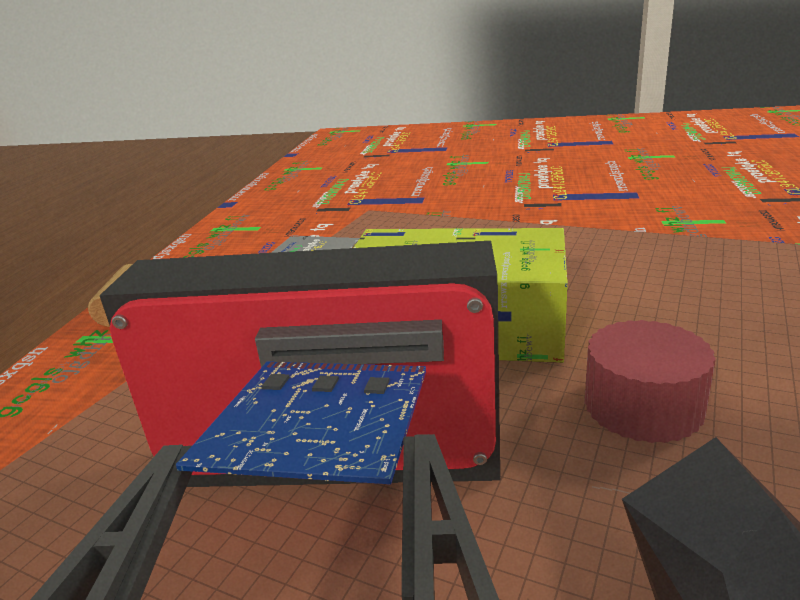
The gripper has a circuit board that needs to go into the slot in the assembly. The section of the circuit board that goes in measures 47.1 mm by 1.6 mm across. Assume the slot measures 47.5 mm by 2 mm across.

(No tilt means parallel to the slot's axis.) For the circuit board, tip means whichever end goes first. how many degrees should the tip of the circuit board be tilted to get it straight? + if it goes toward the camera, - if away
+6°
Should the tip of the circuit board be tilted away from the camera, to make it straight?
No
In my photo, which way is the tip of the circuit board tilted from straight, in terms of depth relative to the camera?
Away from the camera
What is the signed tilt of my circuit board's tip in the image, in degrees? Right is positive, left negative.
8°
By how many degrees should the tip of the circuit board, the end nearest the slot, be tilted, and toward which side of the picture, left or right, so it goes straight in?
8° to the left
